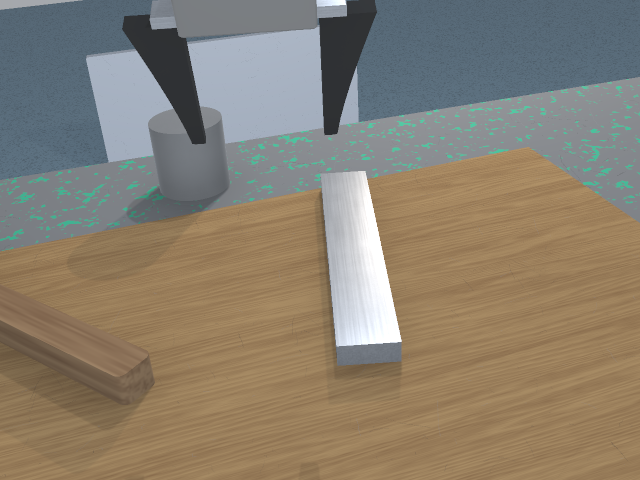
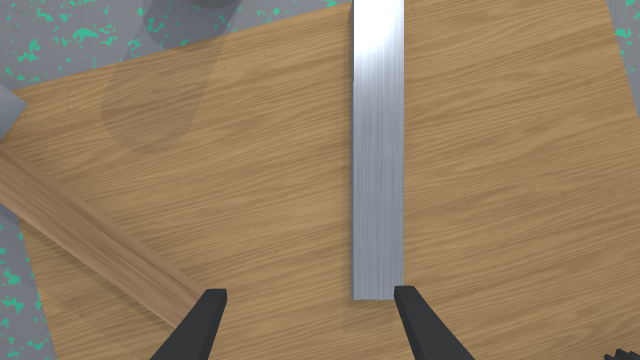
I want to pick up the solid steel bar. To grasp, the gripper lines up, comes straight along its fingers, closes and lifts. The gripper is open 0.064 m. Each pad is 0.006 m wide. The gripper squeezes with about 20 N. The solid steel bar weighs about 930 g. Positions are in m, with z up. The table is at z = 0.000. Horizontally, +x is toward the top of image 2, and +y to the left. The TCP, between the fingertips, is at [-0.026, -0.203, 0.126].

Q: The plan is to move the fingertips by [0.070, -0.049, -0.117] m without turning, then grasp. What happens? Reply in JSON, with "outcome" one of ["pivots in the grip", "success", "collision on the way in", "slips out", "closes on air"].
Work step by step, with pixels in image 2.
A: Open fingertips: [332, 145] and [417, 144]
Their height above the table: 0.009 m
Way in: clear.
The fingers overlap it by 0.007 m from their tips.
Width at the pads: 0.036 m
Once gripped, the pads press on it head-on.
Weight: about 930 g
Center of mass: [376, 147]
The pads can hold that.
Answer: {"outcome": "success"}

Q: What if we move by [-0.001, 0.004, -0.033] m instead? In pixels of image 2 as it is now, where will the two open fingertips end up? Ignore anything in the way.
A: [236, 271] and [368, 269]

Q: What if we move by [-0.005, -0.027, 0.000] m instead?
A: [297, 306] and [462, 303]

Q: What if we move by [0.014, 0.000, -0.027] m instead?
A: [241, 243] and [379, 242]

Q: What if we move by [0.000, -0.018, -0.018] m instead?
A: [279, 278] and [424, 276]
